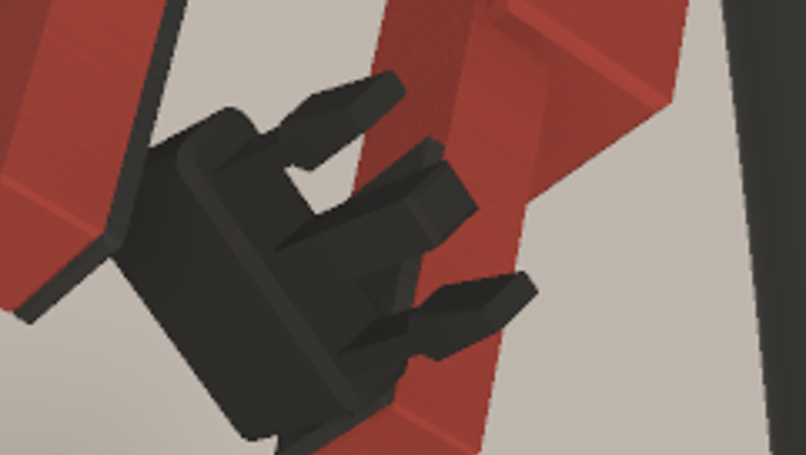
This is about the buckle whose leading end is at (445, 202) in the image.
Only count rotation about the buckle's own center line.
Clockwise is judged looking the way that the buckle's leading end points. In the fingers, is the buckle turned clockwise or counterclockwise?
Counterclockwise
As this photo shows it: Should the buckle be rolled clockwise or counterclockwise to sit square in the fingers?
Counterclockwise
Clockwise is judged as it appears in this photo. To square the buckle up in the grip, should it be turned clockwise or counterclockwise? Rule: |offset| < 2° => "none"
Counterclockwise
